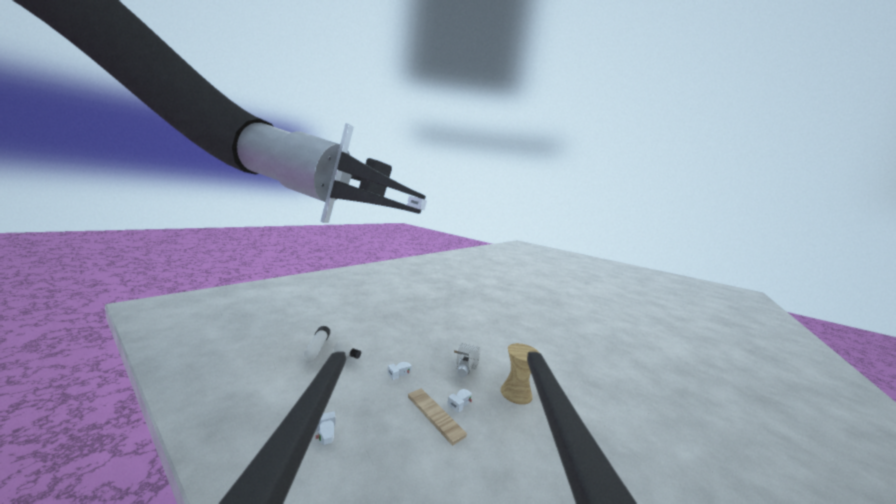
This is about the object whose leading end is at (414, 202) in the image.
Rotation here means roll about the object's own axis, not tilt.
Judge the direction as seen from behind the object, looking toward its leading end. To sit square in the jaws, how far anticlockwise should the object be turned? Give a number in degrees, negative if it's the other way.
4
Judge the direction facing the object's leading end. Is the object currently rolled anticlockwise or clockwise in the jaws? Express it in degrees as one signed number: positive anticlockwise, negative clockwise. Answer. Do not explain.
4
